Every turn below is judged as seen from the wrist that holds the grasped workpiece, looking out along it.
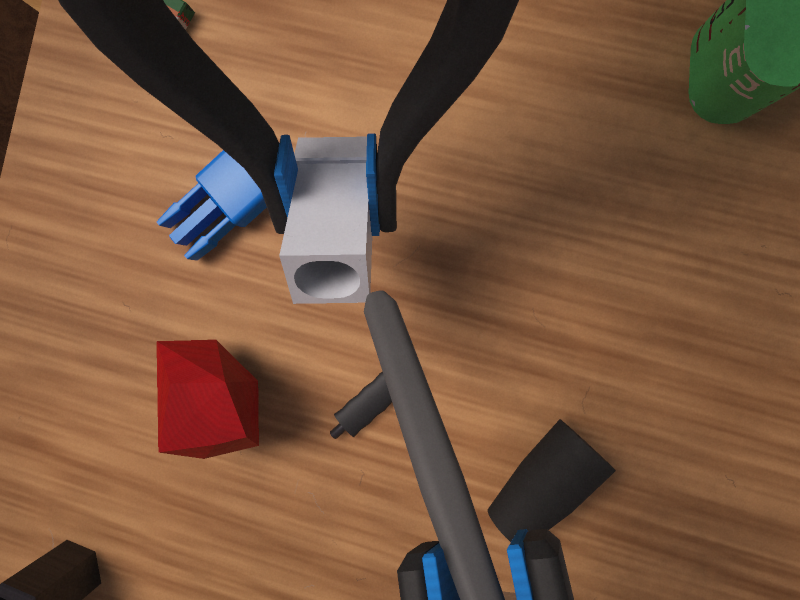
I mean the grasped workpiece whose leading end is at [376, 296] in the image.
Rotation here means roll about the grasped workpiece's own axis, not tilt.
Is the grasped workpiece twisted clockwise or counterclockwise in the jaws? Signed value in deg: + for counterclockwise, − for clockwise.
-22
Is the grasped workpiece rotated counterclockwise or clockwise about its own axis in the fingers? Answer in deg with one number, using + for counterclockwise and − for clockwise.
-22
